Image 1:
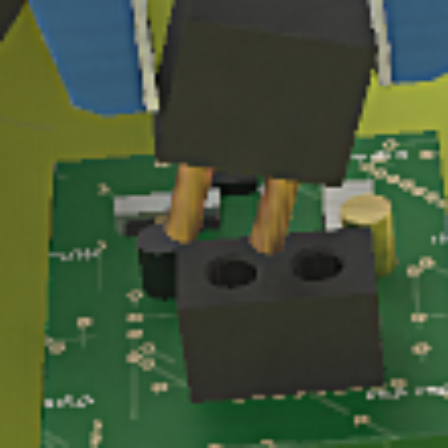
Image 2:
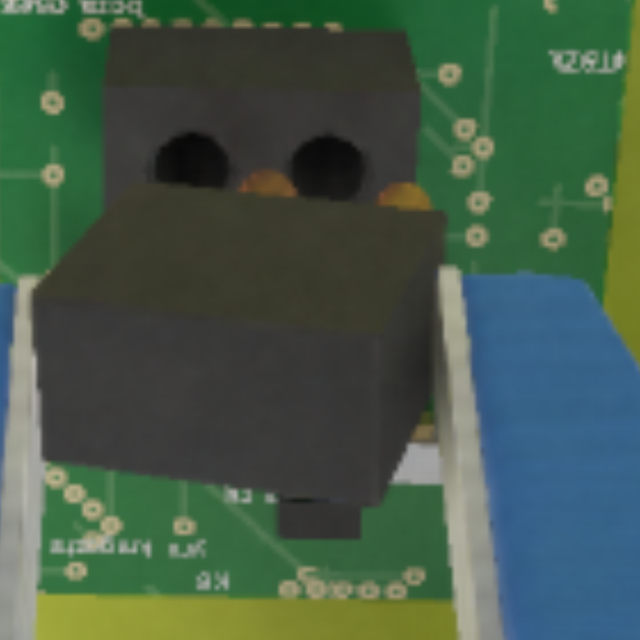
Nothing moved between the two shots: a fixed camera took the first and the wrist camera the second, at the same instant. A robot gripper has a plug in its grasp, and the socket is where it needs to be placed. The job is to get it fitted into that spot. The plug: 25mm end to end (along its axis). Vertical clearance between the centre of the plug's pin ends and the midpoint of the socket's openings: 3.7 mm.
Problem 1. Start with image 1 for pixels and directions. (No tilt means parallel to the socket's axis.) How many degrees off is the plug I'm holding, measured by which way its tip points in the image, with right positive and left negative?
-17.4°

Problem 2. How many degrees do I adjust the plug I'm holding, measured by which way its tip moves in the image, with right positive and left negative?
17.4°
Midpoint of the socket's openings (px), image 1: [275, 267]
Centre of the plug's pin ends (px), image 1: [224, 237]
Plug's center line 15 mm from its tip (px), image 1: [256, 102]
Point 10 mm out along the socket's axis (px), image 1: [264, 177]
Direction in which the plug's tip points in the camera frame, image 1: [-0.26, 0.71, 0.66]
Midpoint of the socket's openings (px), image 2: [259, 172]
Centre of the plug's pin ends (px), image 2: [336, 201]
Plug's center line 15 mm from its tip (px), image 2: [262, 310]
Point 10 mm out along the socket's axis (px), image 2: [262, 244]
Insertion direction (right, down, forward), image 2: [0.00, -0.39, 0.92]
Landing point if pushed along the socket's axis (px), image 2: [333, 176]
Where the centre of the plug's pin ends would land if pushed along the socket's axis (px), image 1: [228, 270]

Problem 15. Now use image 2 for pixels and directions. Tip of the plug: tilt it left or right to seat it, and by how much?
Left by 17.3°

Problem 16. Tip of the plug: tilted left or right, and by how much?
Right by 17.3°
